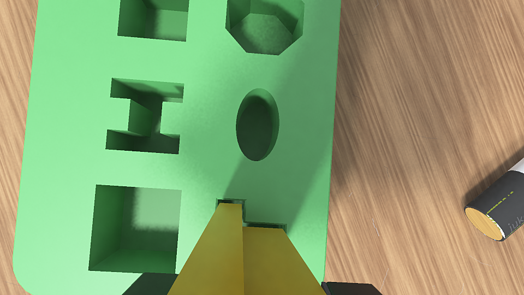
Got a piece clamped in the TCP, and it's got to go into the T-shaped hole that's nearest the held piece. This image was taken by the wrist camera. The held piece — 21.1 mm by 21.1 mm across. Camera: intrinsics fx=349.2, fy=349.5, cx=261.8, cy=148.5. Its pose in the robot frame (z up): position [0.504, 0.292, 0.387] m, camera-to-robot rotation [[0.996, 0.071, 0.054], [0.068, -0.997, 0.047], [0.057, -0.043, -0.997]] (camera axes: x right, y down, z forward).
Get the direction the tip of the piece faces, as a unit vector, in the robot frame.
[0.00, -0.01, -1.00]
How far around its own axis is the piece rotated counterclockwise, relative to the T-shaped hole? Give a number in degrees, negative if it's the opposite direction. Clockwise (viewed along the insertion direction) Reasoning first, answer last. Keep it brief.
Across its tip, its midline runs from (221, 235) to (277, 238)
Matched to the T-shaped hole, that would run from (221, 235) to (277, 238)
So it's rolled about 0°
Answer: 0
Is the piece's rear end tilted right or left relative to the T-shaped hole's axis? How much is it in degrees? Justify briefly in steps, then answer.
Tip at (249, 236)
50 mm back along its center line: (256, 290)
If it were straight, that would be at (255, 292)
The difference has a component of 1.1 px right
At about 5.34 px/mm, that's 1.1 / 5.34 = 0.2 mm
Its rear end leans asin(0.2 / 50) = 0° that way
Answer: 0°
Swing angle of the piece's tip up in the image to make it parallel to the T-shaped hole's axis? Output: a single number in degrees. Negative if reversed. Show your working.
Tip at (249, 236)
50 mm back along its center line: (256, 290)
If it were straight, that would be at (255, 292)
The difference has a component of 1.7 px up in the image
At about 5.44 px/mm, that's 1.7 / 5.44 = 0.3 mm
Its rear end leans asin(0.3 / 50) = 0° that way
Answer: 0
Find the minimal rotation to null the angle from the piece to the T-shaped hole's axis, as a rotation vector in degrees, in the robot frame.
[0, 0, 0]
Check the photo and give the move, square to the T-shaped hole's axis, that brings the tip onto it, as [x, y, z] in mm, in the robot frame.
[0.1, 0.0, 0.0]
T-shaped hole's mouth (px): (249, 236)
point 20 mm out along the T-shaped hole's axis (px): (251, 251)
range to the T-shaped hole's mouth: 11.9 cm
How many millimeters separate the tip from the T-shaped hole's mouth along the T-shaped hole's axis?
Hard to tell when looking along the axis: roughly 0 to 7 mm. A look from the side would settle it.
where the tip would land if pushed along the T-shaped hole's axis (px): (249, 236)
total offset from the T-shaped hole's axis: 0.1 mm
